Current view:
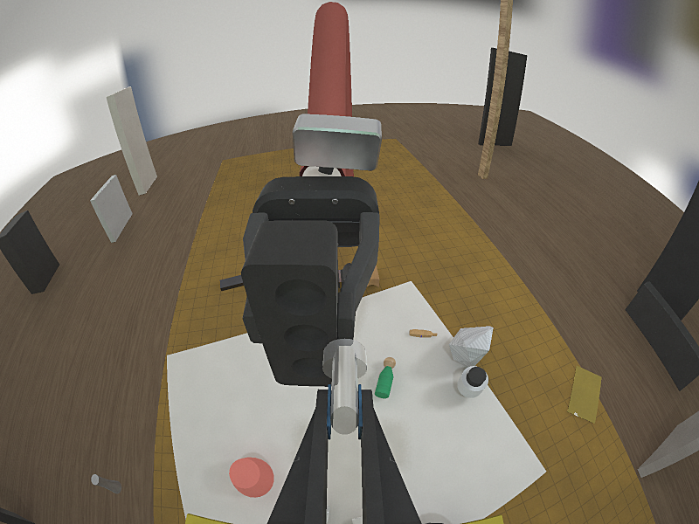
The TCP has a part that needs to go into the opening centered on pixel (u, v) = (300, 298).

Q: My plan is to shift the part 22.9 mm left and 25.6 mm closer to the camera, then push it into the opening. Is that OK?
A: Not yet. Swing the part's tail end 5° farther from the camera, pivoting on its tip. Then make that move, and push it straight in.
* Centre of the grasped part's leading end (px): (344, 351)
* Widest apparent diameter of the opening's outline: 52 px
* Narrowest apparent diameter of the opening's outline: 36 px
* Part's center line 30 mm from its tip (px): (344, 403)
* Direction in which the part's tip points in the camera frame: [-0.01, -0.57, 0.82]
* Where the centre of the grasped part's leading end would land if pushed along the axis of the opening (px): (344, 335)
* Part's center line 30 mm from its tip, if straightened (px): (344, 405)
